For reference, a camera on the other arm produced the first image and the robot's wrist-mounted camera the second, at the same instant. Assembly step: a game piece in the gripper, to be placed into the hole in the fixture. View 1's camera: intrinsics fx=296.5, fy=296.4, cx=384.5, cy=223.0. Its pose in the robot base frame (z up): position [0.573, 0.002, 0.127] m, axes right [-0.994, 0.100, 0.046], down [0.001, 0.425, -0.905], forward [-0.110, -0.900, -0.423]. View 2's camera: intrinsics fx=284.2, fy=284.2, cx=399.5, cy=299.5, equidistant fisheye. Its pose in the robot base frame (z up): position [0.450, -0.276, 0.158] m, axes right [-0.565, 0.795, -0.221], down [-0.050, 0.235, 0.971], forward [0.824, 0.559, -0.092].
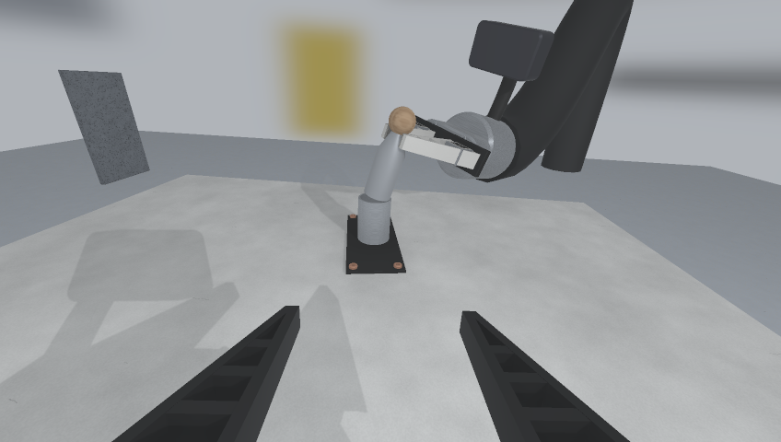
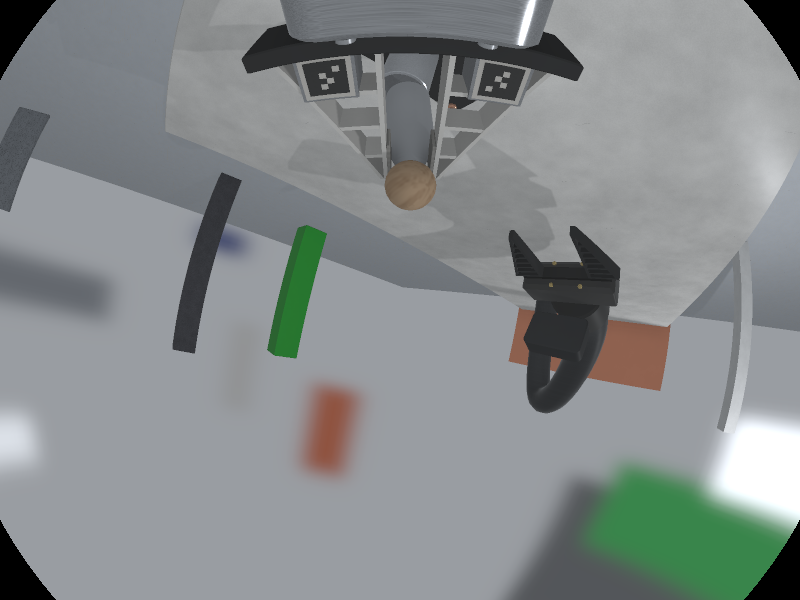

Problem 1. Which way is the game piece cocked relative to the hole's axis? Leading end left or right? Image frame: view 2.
left

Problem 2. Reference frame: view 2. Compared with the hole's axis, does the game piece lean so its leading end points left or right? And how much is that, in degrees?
10° left

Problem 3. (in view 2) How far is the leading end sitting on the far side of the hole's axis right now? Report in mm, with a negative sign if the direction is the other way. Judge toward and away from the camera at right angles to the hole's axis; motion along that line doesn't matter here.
1

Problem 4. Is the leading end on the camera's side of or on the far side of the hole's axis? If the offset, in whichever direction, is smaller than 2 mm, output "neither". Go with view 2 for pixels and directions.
neither

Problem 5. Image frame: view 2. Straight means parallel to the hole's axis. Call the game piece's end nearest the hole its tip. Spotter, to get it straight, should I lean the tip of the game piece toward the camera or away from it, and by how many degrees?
Toward the camera, 12°

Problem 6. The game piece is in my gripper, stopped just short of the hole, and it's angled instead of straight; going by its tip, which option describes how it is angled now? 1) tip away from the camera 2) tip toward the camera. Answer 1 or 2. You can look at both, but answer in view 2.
1
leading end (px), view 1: (376,194)
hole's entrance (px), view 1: (374,197)
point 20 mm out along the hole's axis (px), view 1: (375,174)
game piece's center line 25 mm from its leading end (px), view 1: (386,167)
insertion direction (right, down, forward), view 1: [-0.05, 0.91, 0.42]
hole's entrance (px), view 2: (401,90)
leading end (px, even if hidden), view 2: (407,98)
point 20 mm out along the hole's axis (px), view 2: (392,116)
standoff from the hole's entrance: 4 mm
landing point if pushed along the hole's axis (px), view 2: (409,93)
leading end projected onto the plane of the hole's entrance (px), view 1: (376,199)

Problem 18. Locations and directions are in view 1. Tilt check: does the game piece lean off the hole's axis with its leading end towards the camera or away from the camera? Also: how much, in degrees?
3° away

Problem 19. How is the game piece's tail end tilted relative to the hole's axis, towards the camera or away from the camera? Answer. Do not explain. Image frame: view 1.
towards
